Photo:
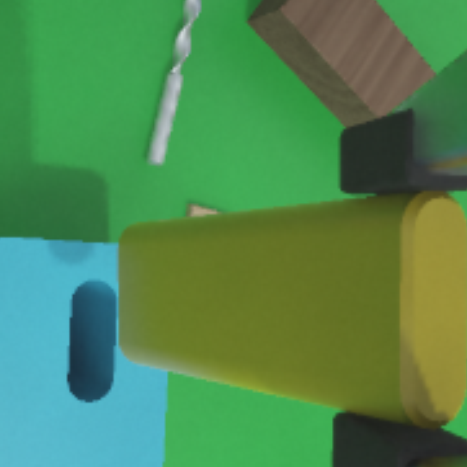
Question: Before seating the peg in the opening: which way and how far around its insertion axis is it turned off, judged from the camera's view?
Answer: counterclockwise 2°
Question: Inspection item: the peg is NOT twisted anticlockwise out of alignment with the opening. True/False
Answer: False
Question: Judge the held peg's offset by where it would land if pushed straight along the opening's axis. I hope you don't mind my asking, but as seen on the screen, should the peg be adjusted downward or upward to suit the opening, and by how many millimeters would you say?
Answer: Downward, 14 mm
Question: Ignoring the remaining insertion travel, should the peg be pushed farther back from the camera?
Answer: Yes.
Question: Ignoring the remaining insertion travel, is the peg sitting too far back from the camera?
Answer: No.
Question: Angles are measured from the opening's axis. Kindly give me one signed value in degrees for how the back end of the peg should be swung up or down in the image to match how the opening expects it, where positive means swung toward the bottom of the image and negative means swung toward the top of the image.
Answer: +2°
